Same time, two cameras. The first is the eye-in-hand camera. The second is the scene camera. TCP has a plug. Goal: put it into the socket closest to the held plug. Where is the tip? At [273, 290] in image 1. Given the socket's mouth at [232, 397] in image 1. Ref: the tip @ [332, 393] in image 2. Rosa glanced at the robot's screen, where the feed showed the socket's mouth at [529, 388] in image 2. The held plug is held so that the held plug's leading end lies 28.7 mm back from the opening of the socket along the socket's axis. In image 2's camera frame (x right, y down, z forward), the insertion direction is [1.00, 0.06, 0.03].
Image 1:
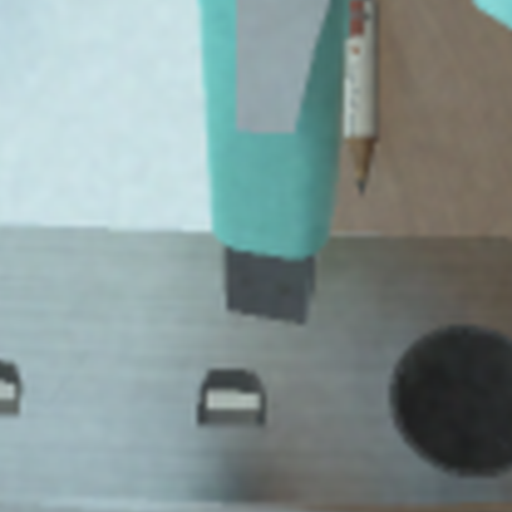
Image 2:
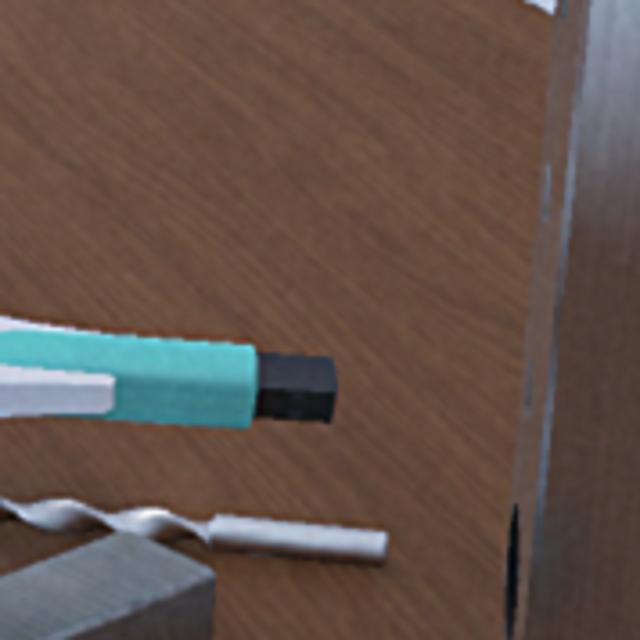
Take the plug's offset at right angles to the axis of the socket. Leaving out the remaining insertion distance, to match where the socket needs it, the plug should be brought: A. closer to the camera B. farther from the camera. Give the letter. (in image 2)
A

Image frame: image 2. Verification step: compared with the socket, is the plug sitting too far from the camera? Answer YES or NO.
YES

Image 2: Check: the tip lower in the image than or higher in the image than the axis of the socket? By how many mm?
Lower, 2.5 mm

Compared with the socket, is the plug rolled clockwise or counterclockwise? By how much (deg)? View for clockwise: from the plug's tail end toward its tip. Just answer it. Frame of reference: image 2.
Clockwise, 13°

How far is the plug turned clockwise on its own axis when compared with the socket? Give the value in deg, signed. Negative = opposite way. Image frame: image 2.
13

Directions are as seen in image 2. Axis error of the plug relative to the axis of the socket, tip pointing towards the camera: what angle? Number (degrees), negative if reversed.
-7

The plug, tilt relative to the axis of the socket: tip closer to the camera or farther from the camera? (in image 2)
Farther
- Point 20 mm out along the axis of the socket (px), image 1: [240, 323]
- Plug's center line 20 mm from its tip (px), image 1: [275, 155]
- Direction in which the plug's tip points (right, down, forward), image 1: [0.06, 0.70, 0.71]
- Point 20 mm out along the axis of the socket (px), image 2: [393, 380]
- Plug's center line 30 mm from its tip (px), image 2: [129, 378]
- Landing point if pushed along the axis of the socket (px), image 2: [527, 404]
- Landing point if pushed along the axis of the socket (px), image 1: [255, 403]

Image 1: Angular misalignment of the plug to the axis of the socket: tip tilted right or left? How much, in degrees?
Right, 4°

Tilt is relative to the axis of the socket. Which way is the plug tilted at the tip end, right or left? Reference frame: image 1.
Right
